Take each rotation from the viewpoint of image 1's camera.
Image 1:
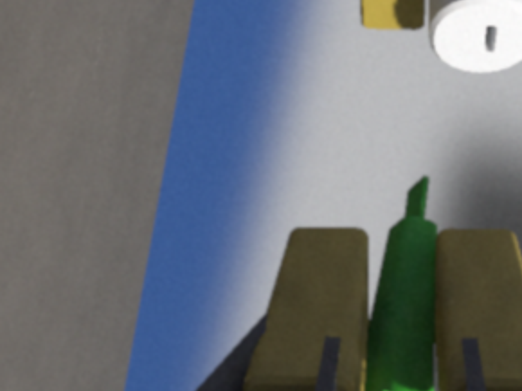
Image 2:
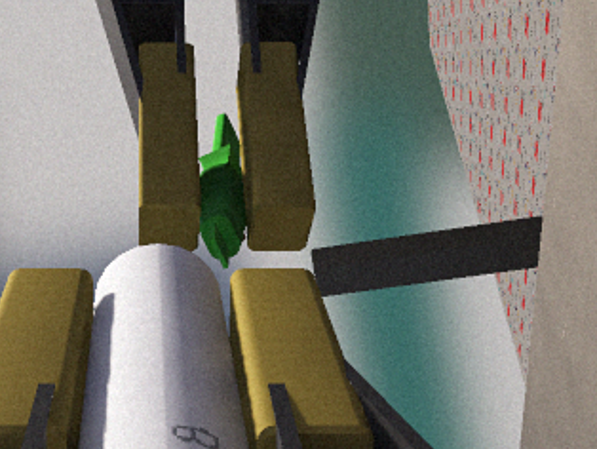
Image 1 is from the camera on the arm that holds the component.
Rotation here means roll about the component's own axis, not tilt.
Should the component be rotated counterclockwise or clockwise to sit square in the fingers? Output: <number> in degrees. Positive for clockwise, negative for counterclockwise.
-25.7
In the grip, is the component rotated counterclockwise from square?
No
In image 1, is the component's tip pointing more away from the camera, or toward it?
Away
